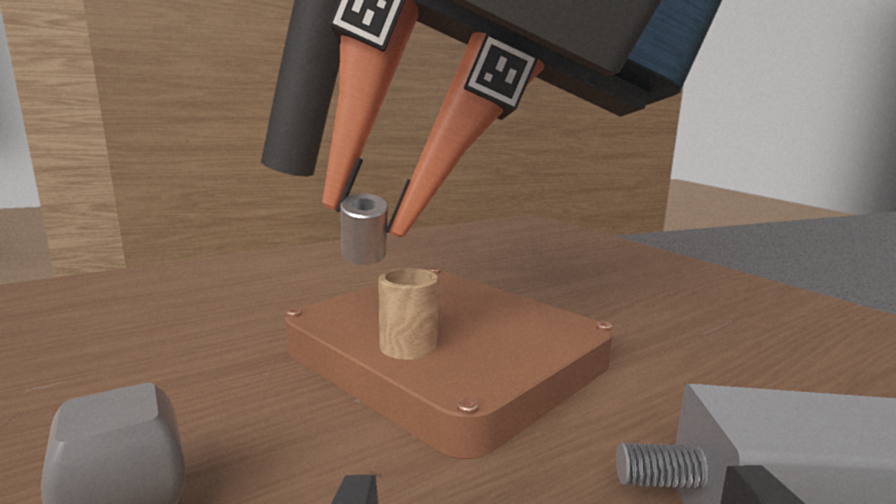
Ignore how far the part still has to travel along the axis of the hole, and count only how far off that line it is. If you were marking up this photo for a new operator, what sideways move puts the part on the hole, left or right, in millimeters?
Right, 15 mm

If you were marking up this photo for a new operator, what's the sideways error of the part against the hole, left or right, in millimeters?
Left, 15 mm

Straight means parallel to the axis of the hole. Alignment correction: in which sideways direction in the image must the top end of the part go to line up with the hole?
Left

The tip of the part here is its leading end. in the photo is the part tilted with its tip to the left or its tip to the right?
left

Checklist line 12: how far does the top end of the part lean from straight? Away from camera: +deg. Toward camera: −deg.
-18.7°

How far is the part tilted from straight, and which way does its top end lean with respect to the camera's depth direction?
18.7 degrees, top end toward the camera

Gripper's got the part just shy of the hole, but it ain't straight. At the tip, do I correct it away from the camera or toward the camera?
Toward
